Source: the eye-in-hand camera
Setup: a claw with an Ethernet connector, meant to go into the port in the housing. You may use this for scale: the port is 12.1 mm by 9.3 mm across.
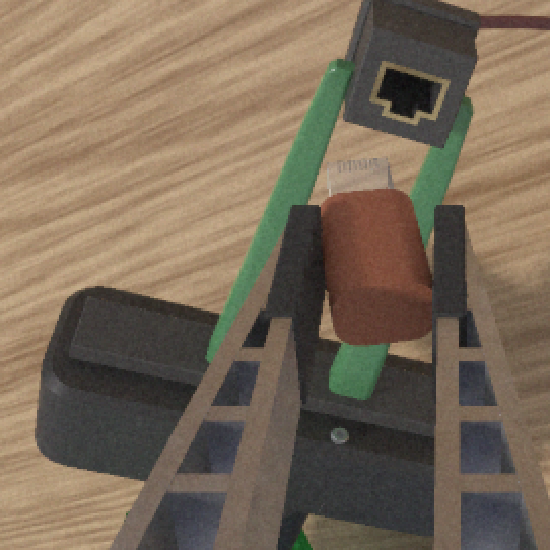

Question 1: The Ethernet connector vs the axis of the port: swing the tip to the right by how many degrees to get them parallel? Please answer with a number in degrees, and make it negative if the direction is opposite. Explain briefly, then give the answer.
Tip at (357, 174)
30 mm back along its center line: (375, 265)
If it were straight, that would be at (353, 261)
The difference has a component of 21.9 px to the right
At about 5.92 px/mm, that's 21.9 / 5.92 = 3.7 mm
Its back end leans asin(3.7 / 30) = 7° that way, so its tip points to the left
Answer: +7

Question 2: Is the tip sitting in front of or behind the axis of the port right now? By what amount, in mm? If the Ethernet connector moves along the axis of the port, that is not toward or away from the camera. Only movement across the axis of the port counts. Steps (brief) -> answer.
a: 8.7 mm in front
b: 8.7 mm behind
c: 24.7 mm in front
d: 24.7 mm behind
Tip at (357, 174), port at (409, 91)
Gap along the axis ≈ 19.2 mm
Pushed straight in, it lands at (359, 129)
Its miss has a component of 38.5 px away from the viewer
Scale that way ≈ 4.44 px/mm
Offset = 38.5 / 4.44 = 8.7 mm
Answer: b

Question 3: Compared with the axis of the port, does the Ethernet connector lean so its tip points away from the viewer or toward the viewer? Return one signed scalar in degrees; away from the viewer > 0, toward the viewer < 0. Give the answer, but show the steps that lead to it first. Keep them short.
If it were straight, the Ethernet connector would be seen about 29° from end-on
It's seen about 32° from end-on
Its back end leans 32 - 29 = 3° away from the viewer, so its tip points toward the viewer
Answer: -3

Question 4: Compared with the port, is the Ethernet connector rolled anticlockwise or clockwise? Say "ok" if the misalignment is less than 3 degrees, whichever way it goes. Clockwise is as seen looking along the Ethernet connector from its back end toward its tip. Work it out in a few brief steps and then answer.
Across its tip, its midline runs from (327, 176) to (387, 171)
Matched to the port, that would run from (328, 168) to (386, 180)
So it's rolled about 19° anticlockwise
Answer: Anticlockwise
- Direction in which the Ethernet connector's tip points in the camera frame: [-0.17, -0.59, 0.79]
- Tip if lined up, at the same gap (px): (411, 134)
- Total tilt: 7 degrees
